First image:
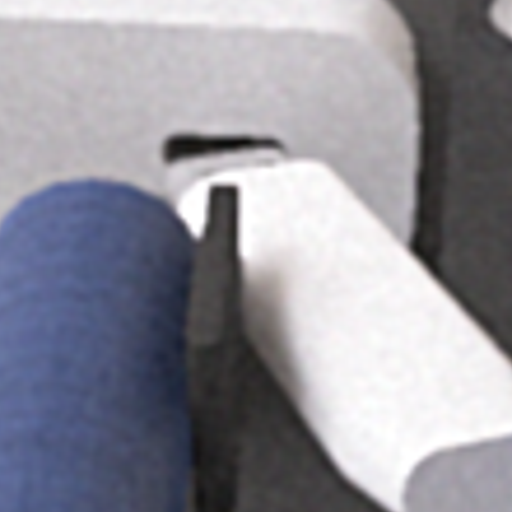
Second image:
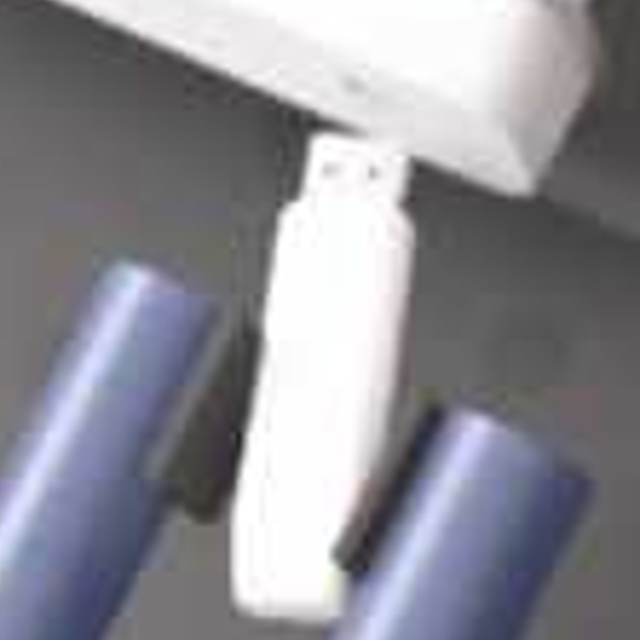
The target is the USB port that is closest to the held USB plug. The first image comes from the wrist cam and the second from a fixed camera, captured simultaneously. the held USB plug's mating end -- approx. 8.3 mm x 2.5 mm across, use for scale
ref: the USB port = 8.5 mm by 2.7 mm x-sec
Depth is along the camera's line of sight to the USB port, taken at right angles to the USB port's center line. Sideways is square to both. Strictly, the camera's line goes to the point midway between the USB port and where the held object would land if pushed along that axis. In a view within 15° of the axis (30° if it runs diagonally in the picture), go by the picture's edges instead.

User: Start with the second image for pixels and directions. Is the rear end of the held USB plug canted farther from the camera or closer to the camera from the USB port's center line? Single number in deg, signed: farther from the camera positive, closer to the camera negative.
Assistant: -10
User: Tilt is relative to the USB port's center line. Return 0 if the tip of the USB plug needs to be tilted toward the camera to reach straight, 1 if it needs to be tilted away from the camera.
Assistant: 0
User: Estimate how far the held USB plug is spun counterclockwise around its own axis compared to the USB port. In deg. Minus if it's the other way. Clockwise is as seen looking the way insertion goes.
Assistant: 3
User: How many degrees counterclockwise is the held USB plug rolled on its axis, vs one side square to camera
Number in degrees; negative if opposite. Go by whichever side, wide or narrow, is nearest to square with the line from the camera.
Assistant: 18
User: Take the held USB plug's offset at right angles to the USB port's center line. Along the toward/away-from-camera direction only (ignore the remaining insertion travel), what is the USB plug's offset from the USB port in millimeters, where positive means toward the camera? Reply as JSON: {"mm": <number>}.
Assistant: {"mm": 0.8}
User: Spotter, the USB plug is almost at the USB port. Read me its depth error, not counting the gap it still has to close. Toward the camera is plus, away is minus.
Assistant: +0.8 mm
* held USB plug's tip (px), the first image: (225, 170)
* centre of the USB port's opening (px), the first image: (223, 153)
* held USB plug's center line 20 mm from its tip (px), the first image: (328, 296)
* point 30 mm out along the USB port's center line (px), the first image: (190, 372)
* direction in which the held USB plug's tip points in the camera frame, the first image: [-0.36, -0.33, 0.87]
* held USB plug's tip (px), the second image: (361, 142)
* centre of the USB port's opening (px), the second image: (384, 99)
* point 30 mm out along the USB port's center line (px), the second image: (216, 401)
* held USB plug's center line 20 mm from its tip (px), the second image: (328, 360)
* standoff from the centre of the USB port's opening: 4.5 mm
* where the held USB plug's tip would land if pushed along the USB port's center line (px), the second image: (386, 98)
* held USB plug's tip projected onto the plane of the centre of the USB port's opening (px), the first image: (229, 143)
